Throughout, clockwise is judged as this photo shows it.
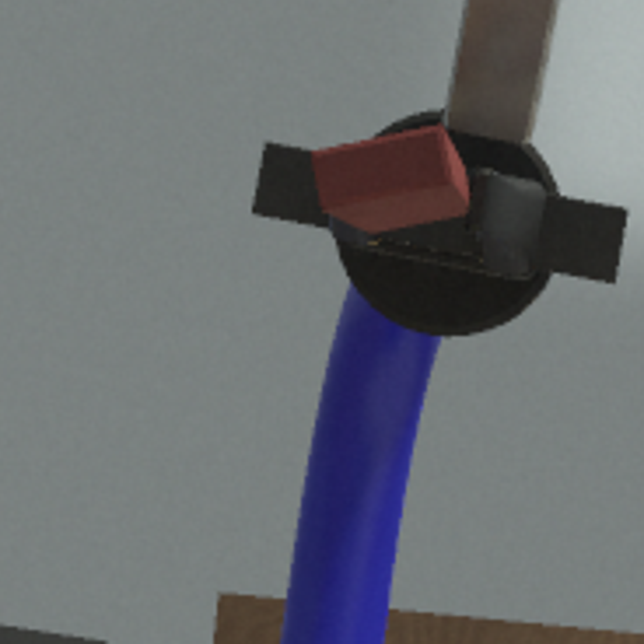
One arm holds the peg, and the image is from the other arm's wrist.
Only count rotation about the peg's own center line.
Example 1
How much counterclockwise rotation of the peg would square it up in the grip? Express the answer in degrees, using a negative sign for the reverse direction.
-22.2

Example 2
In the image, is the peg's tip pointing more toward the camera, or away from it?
toward
